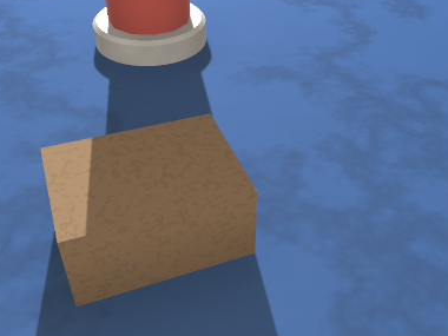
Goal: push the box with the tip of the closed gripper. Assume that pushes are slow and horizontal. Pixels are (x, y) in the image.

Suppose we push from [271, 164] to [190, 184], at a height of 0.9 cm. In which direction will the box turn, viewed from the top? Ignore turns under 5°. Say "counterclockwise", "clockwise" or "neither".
counterclockwise
